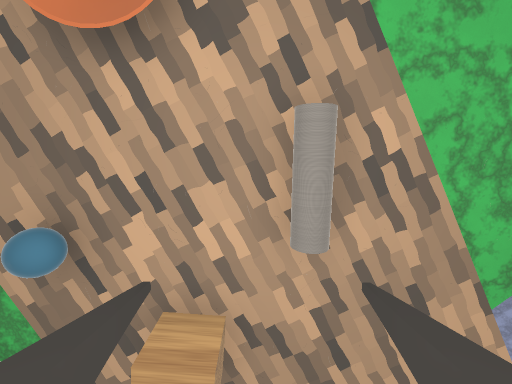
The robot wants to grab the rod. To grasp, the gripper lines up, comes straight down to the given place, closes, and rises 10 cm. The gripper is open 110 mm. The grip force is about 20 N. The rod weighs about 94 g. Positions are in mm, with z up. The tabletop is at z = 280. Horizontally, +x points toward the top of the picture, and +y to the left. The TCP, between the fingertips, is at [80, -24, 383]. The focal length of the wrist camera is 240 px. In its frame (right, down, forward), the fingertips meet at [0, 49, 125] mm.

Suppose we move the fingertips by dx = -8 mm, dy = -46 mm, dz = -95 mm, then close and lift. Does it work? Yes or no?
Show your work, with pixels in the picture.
Open fingertips: [246, 236] and [366, 237]
Their height above the table: 8 mm
Way in: clear.
The fingers overlap it by 26 mm from their tips.
Width at the pads: 33 mm
Once gripped, the pads press on it head-on.
Weight: about 94 g
Center of mass: [312, 179], 54 mm horizontally from the middle of where it's gripped
The pads can hold that.
Answer: Yes

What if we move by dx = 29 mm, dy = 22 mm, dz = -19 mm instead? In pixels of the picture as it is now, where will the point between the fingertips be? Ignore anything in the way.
[217, 222]
